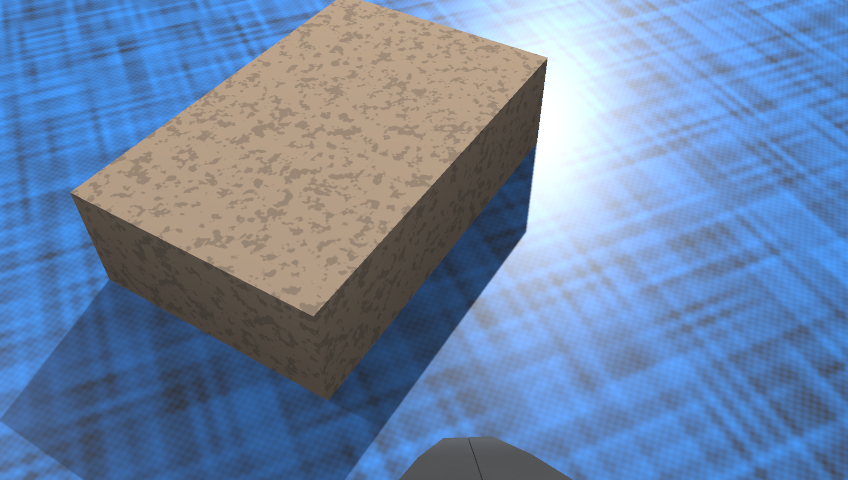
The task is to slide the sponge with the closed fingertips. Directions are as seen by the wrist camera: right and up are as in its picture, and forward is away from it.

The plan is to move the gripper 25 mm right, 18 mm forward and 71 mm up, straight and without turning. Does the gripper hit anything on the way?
No.

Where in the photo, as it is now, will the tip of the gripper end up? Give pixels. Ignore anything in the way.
[578, 105]

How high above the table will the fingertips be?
50 mm

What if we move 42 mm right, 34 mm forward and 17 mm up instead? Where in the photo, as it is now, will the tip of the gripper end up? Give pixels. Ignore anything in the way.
[636, 345]
